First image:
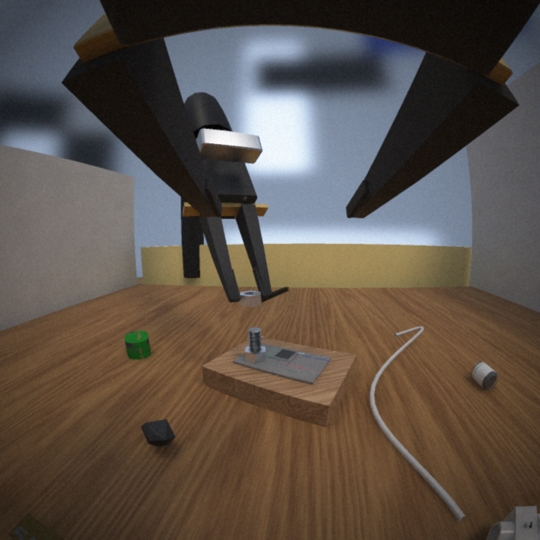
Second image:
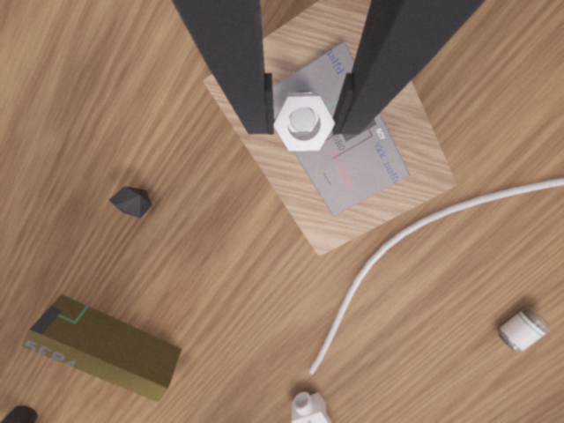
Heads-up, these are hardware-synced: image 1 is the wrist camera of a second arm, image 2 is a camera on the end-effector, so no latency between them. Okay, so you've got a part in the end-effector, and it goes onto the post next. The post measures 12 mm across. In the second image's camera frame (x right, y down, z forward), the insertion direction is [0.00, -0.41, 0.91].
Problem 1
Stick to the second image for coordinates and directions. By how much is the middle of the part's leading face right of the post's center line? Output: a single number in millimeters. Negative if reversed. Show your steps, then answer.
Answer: Leading end at (302, 119), post at (302, 119)
Gap along the axis ≈ 24.1 mm
Pushed straight on, it lands at (299, 110)
Its miss has a component of 3.0 px left
Scale that way ≈ 2.22 px/mm
Offset = 3.0 / 2.22 = 1.4 mm
So: -1.4
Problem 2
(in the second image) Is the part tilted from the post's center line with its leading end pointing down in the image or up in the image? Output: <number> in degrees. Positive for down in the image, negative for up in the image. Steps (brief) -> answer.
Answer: Leading end at (302, 119)
10 mm back along its center line: (304, 124)
If it were straight, that would be at (304, 124)
The difference has a component of 0.0 px down in the image
At about 2.8 px/mm, that's 0.0 / 2.8 = 0.0 mm
Its rear end leans asin(0.0 / 10) = 0° that way
So: 0
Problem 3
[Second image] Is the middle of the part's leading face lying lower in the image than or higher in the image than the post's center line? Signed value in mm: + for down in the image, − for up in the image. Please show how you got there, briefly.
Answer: Leading end at (302, 119), post at (302, 119)
Gap along the axis ≈ 24.1 mm
Pushed straight on, it lands at (299, 110)
Its miss has a component of 9.3 px up in the image
Scale that way ≈ 2.27 px/mm
Offset = 9.3 / 2.27 = 4.1 mm
So: -4.1
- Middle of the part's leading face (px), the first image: (250, 304)
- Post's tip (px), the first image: (254, 329)
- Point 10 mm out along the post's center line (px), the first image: (254, 319)
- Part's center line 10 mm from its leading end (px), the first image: (250, 293)
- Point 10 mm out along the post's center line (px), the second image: (303, 123)
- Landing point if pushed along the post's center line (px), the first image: (251, 328)
